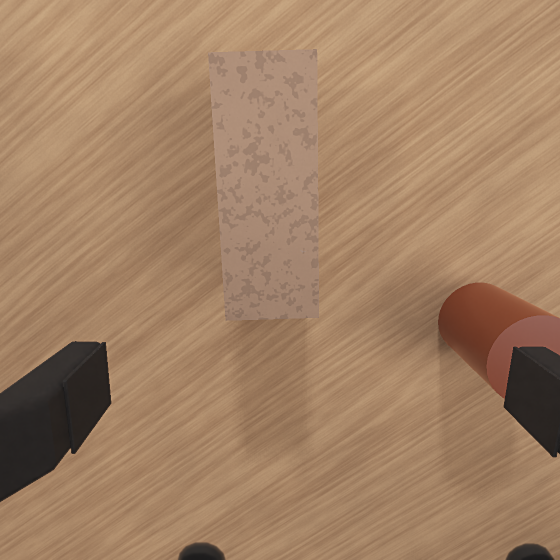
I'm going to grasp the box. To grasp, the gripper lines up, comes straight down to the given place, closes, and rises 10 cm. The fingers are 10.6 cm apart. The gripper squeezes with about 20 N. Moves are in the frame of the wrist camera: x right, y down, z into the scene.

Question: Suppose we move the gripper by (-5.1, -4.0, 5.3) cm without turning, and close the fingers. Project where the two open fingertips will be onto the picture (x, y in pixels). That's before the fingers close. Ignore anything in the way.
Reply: (35, 240) and (305, 244)

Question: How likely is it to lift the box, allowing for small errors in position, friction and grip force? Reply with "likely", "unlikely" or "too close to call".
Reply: unlikely
